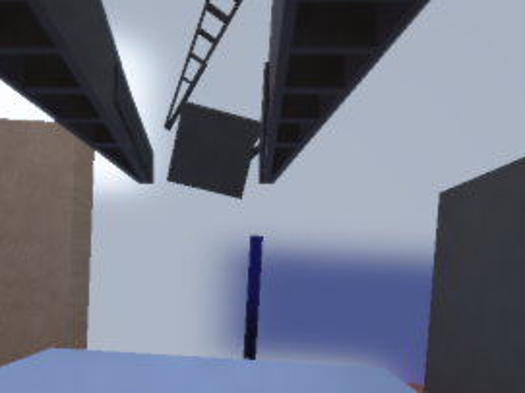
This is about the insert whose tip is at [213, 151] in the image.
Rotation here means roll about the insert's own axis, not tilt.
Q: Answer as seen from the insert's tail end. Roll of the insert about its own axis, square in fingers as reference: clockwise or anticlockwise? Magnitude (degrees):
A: 18.0° clockwise

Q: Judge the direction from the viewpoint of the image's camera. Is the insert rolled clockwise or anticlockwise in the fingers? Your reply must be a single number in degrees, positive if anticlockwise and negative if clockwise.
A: 18.0

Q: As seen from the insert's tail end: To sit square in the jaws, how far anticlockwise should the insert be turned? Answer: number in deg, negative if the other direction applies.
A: 18.0
